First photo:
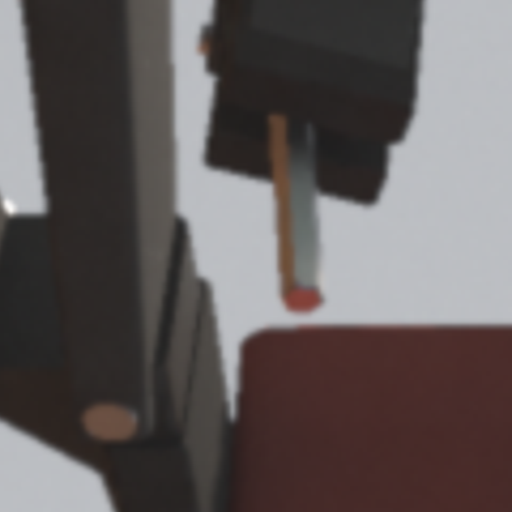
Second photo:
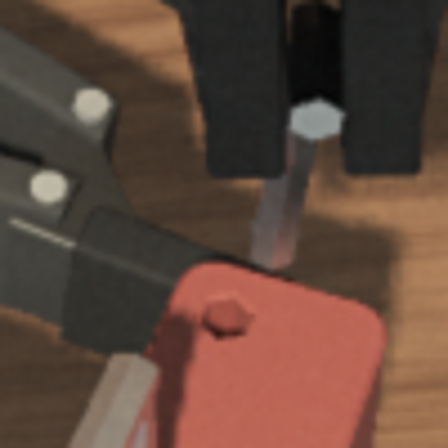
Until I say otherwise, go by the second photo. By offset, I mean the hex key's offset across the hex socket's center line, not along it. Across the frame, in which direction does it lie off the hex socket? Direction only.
right
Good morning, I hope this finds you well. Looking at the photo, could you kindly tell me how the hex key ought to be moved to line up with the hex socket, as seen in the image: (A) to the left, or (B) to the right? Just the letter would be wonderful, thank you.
A
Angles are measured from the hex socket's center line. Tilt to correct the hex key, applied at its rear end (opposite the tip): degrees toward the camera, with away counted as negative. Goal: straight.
4°
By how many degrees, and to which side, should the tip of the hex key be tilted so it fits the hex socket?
6° to the right
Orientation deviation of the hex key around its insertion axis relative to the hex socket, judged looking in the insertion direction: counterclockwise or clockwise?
counterclockwise
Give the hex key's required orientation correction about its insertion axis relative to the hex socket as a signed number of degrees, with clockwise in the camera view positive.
18°
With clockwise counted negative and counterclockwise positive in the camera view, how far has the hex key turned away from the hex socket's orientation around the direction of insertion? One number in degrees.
+18°
